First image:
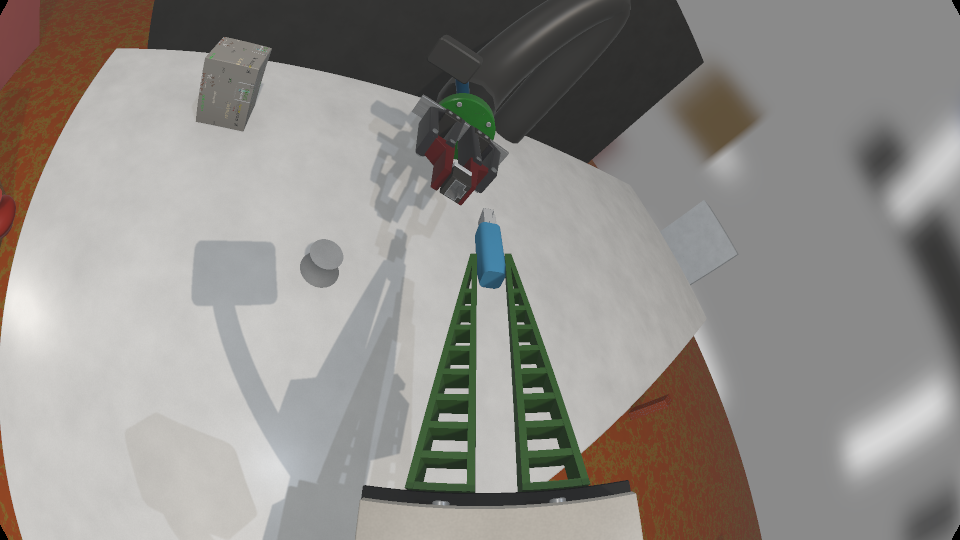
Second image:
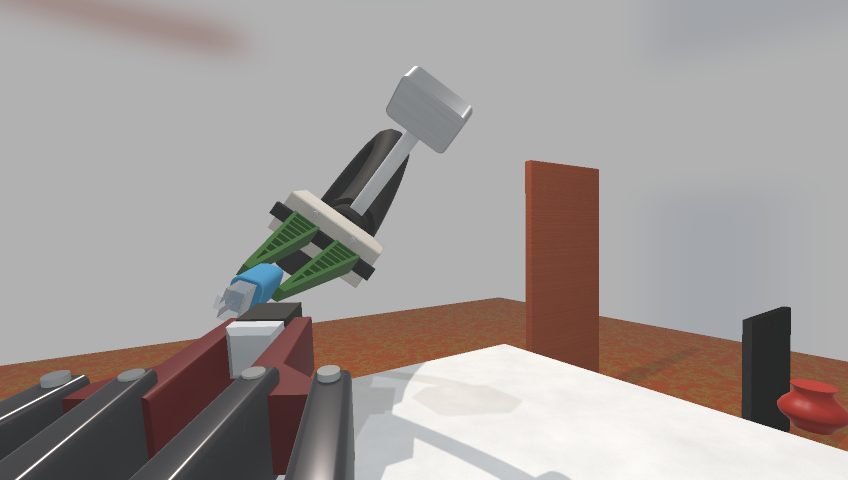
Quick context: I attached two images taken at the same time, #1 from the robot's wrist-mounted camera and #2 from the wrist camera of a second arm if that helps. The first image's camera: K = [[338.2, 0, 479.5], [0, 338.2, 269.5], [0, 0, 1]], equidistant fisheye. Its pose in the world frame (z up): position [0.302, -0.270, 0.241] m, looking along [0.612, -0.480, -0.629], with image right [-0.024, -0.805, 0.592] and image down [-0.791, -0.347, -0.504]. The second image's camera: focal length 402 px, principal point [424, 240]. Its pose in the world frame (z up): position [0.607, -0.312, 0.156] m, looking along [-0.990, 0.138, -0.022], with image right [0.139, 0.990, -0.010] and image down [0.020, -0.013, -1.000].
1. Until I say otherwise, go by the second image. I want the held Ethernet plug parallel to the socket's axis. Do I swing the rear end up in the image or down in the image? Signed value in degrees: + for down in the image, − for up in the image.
-3
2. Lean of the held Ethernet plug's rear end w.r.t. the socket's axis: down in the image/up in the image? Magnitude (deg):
Down, 3°
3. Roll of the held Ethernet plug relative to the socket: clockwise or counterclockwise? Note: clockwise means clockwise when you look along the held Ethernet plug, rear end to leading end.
Counterclockwise
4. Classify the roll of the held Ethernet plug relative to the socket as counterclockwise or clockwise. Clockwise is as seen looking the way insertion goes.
Counterclockwise
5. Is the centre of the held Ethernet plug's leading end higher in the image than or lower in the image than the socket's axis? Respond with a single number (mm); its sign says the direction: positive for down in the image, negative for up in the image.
-2.2
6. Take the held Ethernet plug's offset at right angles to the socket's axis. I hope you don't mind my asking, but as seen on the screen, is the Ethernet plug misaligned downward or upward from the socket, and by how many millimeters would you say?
Upward, 2.2 mm
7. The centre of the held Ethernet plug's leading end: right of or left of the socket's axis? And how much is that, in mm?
Left, 22.2 mm
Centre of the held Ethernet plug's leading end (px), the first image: [485, 215]
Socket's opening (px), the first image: [455, 190]
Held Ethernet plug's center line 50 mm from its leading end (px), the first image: [491, 276]
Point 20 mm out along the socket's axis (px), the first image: [453, 206]
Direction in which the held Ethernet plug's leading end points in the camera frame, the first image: [-0.05, -0.74, 0.67]
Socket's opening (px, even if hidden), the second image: [281, 323]
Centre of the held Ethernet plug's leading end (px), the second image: [230, 306]
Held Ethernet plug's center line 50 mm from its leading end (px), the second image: [268, 278]
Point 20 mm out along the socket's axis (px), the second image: [299, 305]
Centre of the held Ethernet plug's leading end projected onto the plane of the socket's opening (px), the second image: [212, 318]
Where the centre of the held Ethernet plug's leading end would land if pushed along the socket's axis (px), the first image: [485, 205]
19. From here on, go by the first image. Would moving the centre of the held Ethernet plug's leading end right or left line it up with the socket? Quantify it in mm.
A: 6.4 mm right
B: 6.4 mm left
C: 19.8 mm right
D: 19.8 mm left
D
